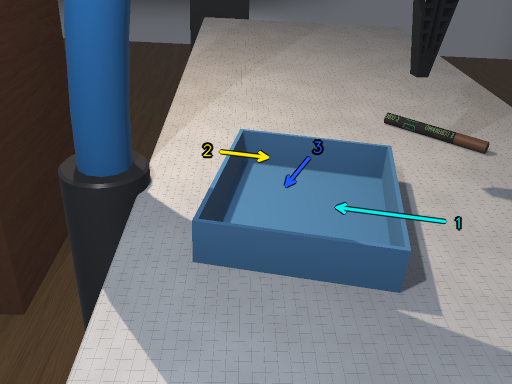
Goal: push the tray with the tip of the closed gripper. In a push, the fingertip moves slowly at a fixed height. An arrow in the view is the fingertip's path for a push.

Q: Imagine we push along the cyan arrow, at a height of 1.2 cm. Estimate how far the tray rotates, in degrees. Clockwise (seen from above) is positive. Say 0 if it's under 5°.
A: 0
